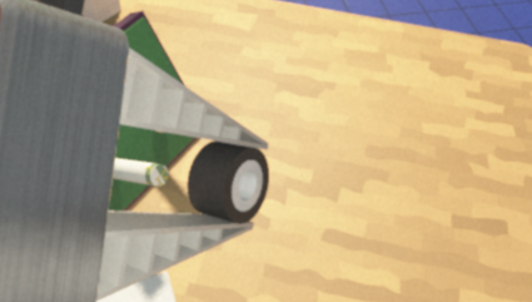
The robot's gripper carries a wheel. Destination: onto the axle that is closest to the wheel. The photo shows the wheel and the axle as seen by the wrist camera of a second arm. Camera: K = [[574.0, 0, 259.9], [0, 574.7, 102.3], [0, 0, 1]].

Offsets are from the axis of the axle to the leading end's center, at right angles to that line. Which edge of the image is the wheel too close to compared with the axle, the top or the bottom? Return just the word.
top
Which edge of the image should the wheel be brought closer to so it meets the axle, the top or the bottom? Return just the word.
bottom
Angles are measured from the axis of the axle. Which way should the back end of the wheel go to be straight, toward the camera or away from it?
Toward the camera, by 10°.
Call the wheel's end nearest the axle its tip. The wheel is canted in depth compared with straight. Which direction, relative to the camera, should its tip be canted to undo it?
Away from the camera
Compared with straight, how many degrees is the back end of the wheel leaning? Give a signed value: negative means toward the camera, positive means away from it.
+10°
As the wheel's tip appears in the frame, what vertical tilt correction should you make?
Tip tilted down
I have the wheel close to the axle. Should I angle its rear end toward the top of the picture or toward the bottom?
Top
